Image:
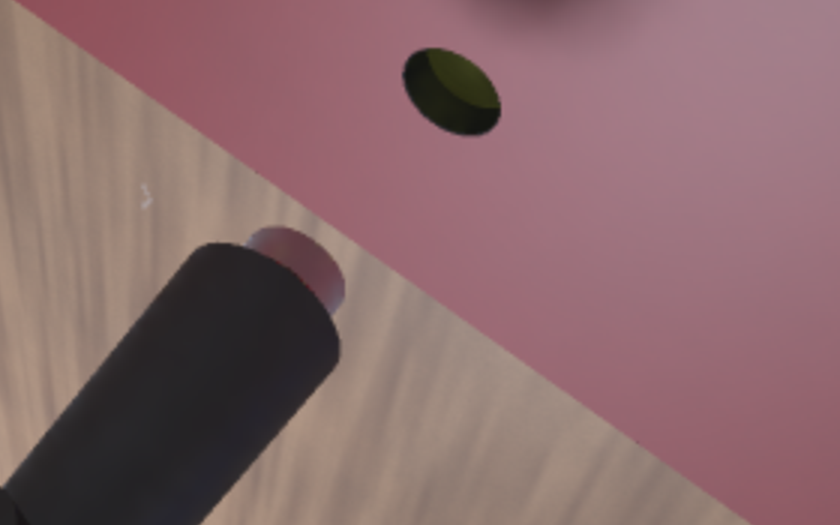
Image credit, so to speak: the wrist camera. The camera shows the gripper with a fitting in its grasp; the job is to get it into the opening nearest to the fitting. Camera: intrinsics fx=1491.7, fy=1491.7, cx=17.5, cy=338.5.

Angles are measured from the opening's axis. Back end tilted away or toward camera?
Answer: toward
